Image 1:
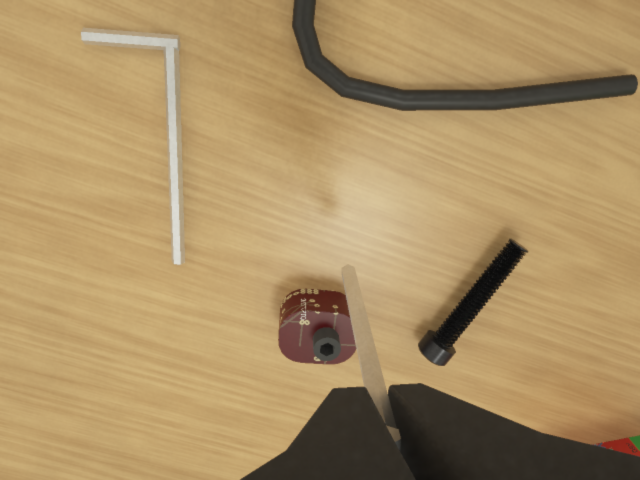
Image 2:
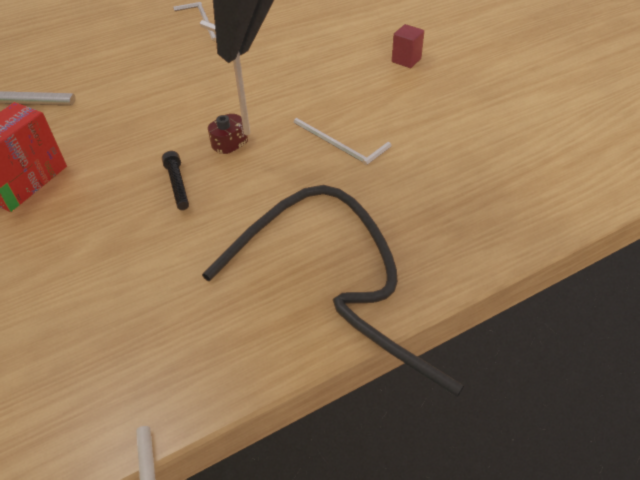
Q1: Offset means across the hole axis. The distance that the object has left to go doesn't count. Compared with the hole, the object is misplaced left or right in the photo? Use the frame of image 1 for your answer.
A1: Right

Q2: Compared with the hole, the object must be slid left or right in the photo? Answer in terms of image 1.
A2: Left

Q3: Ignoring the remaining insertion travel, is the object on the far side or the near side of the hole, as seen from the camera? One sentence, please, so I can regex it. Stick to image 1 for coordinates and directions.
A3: It is on the near side.

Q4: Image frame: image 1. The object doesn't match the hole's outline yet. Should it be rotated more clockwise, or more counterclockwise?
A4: It should be rotated more clockwise.

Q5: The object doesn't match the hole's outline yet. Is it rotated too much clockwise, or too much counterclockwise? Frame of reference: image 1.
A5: It's rotated too much counterclockwise.

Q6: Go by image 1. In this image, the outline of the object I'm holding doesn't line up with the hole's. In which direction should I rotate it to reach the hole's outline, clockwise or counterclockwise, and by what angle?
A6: Clockwise, 9°.
